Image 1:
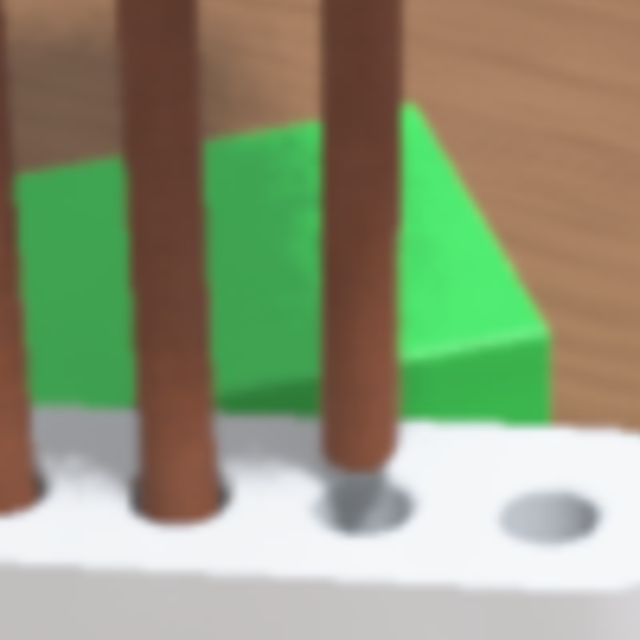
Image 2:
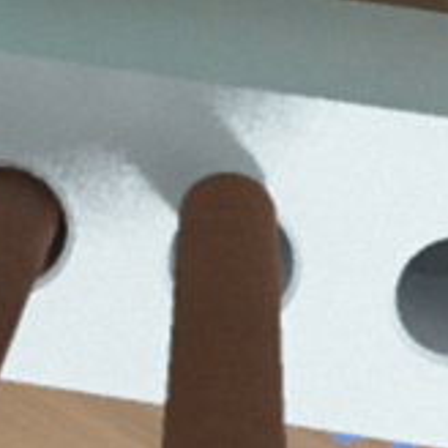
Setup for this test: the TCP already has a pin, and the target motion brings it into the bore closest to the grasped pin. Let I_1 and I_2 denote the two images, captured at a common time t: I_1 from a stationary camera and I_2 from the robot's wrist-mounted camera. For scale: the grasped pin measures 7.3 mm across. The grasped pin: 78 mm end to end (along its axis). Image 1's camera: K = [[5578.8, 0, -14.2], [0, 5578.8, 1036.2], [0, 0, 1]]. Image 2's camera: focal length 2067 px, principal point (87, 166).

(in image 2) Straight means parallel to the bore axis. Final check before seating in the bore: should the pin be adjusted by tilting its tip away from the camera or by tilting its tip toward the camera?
It should be adjusted by tilting its tip 8° away from the camera.
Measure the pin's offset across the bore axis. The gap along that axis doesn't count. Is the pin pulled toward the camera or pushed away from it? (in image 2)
pulled
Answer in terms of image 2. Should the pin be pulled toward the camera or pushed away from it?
pushed
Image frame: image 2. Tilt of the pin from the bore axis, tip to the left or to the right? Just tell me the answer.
Left
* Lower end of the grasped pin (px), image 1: (359, 452)
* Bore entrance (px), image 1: (362, 503)
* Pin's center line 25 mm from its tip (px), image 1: (360, 246)
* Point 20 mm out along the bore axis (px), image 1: (359, 322)
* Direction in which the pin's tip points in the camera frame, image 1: [0.04, 0.66, 0.75]
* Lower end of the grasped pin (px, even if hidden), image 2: (227, 214)
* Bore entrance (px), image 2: (230, 264)
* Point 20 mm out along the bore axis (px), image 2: (223, 353)
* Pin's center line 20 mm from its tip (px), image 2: (225, 338)
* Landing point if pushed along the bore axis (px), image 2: (228, 204)
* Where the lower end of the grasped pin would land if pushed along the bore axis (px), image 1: (359, 475)
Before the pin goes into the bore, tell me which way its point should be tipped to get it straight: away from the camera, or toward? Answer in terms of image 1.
Toward
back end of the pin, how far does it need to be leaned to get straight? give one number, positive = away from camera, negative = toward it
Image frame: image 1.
+8°
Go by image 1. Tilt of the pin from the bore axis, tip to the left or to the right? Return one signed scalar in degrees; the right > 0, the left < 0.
-1
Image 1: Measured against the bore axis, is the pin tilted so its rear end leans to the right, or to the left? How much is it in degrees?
1° right
